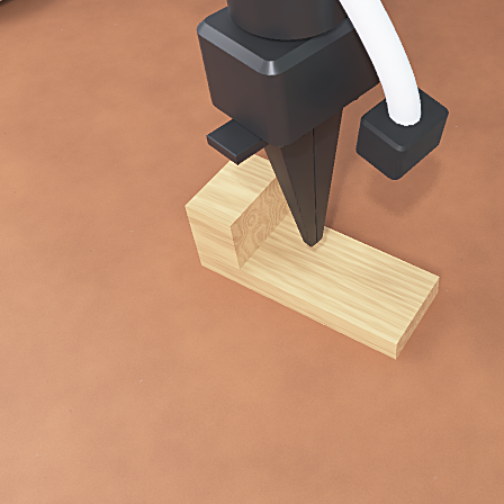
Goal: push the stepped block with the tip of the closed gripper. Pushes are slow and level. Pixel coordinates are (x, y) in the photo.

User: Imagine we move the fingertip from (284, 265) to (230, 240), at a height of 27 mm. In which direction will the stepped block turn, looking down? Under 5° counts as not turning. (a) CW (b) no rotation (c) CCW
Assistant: a
